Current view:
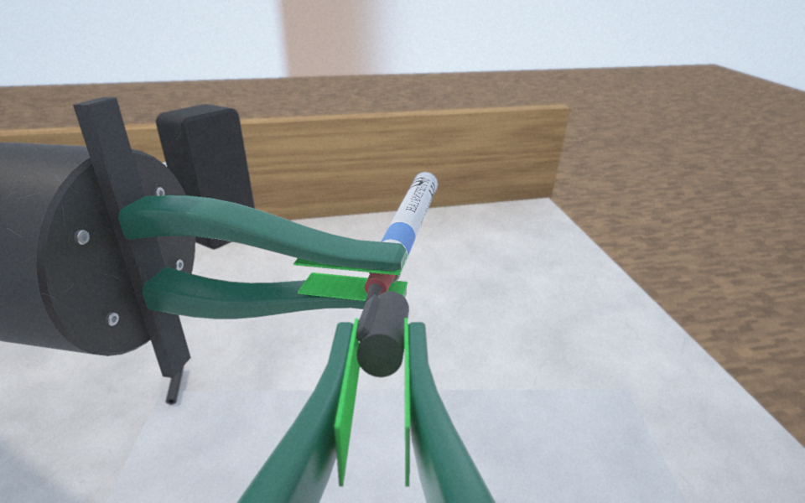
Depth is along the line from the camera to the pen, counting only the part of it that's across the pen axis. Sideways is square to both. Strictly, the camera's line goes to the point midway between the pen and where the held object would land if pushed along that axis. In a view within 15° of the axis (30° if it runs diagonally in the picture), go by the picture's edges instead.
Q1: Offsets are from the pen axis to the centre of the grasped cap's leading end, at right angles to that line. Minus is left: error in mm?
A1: 7 mm
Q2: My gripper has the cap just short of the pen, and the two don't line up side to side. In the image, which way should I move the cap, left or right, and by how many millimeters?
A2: Left, 7 mm
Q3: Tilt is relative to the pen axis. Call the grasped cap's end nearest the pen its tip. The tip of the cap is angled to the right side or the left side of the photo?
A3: It is angled to the left side.
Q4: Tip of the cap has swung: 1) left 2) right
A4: 1
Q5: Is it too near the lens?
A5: Yes
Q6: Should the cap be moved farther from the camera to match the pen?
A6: Yes
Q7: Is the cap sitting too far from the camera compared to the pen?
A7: No
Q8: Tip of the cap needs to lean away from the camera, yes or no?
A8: No
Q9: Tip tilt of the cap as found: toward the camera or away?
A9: As found, the tip is tilted 18° away from the camera.
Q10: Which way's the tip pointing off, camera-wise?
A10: Away from the camera.
